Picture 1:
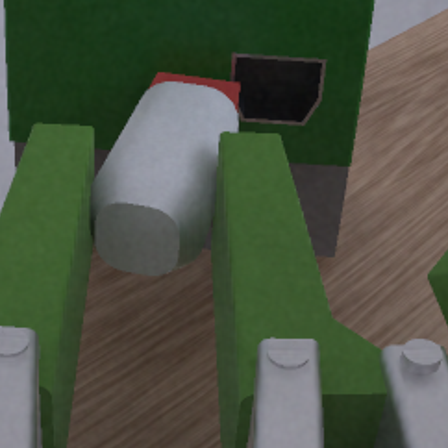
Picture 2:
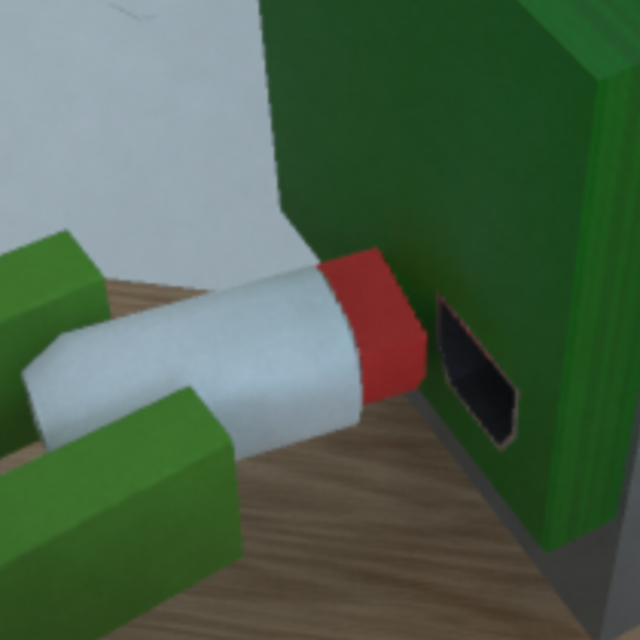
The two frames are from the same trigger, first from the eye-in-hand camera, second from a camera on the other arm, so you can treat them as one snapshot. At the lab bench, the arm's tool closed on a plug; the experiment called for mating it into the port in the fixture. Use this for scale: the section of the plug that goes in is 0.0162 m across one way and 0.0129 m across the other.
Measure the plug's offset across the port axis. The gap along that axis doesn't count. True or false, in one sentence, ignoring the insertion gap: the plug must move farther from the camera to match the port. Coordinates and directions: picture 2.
False, it must not move farther from the camera.
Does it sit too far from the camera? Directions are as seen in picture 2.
Yes.
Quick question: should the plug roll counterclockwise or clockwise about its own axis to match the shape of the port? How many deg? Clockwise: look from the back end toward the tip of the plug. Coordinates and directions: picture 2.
0°
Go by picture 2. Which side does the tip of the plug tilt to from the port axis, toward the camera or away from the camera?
toward
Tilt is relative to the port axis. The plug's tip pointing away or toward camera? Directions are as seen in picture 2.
toward
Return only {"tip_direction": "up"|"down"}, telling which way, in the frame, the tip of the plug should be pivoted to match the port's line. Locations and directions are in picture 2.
{"tip_direction": "up"}
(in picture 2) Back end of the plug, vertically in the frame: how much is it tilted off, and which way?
8°, up
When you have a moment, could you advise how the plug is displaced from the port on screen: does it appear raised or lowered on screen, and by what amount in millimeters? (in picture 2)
Raised, 10 mm
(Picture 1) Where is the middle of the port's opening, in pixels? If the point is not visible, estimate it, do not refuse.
[276, 90]
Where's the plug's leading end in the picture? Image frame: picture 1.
[197, 106]
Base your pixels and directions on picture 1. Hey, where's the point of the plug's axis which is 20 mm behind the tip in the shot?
[175, 154]
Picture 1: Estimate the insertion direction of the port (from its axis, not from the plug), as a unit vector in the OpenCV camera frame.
[0.07, -0.40, 0.91]
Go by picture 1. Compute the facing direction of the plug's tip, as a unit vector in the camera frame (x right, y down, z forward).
[0.21, -0.35, 0.91]
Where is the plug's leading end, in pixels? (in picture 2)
[401, 325]
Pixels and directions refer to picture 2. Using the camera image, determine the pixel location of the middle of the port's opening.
[475, 379]
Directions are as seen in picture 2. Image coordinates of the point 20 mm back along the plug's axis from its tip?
[254, 368]
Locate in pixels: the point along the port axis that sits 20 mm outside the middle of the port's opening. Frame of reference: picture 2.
[333, 447]
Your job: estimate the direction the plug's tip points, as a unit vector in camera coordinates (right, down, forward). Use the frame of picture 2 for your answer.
[0.93, -0.30, 0.23]
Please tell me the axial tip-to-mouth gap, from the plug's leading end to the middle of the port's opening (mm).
2
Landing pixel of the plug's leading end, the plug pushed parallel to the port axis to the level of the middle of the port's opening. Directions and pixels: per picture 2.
[411, 320]
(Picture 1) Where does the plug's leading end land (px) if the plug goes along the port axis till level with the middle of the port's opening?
[197, 102]
